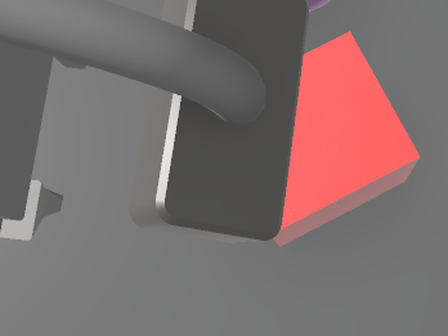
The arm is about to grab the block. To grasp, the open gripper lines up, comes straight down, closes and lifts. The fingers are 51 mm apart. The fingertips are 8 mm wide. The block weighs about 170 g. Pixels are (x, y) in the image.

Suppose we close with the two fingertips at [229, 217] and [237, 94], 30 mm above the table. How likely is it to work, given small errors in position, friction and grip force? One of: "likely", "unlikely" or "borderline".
unlikely
